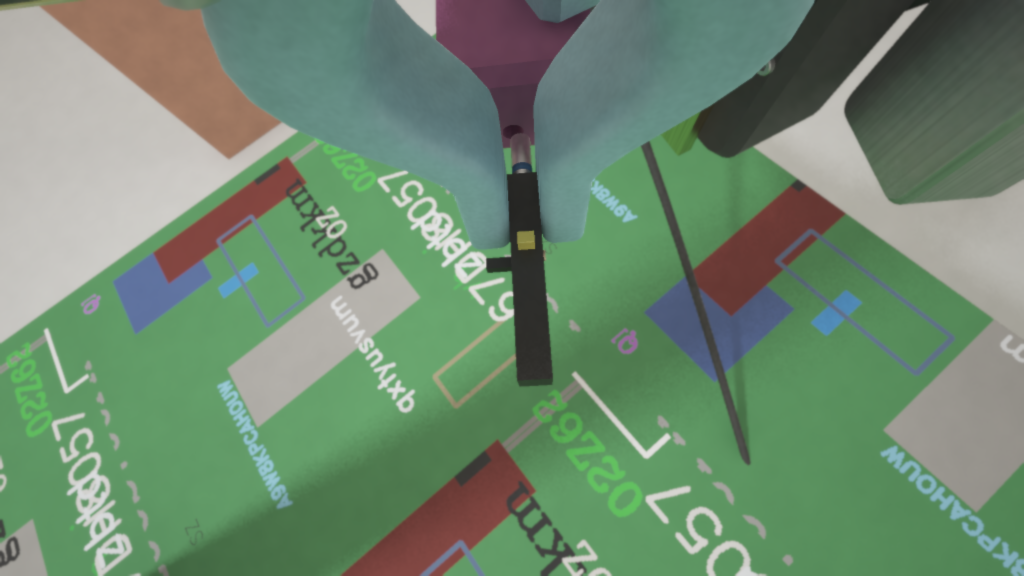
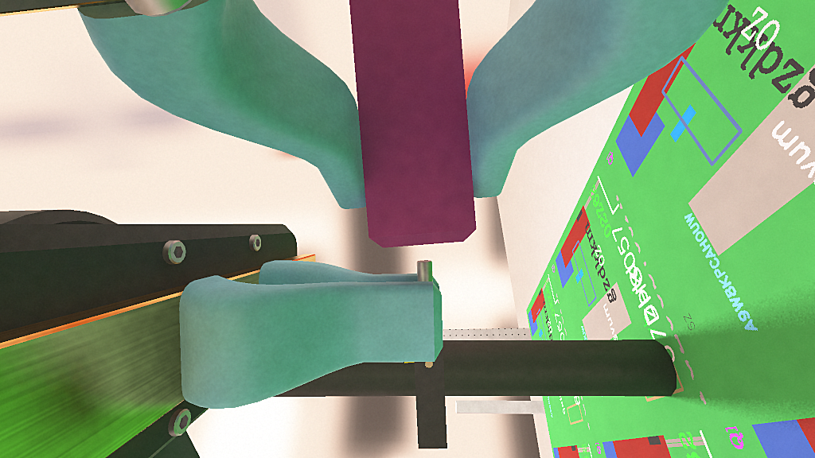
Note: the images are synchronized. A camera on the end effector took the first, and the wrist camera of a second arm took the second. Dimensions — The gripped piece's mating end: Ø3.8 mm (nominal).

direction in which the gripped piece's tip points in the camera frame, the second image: [-0.05, -1.00, -0.04]
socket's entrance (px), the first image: (512, 132)
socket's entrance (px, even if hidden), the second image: (437, 240)
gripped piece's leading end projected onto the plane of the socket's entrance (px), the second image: (422, 241)
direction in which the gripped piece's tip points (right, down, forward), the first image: [-0.04, -0.94, 0.35]
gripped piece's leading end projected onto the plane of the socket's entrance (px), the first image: (518, 119)
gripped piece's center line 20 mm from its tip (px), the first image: (525, 231)
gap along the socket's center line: 5 mm
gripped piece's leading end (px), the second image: (424, 261)
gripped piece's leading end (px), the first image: (520, 139)

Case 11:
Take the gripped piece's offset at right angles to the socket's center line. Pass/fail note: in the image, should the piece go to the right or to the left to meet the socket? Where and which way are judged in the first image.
To the left

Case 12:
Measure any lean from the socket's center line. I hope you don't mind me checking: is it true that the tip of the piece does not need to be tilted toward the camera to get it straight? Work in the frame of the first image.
No

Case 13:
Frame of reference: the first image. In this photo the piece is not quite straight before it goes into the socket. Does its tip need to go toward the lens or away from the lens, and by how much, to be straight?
Toward the lens, 2.0°
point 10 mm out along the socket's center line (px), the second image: (440, 279)
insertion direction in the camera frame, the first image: [-0.07, -0.95, 0.32]
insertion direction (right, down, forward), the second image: [-0.08, -1.00, -0.01]
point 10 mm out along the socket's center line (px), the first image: (516, 173)

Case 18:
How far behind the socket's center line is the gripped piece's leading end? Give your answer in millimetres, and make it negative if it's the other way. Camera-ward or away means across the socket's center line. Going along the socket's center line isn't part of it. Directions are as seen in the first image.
-4
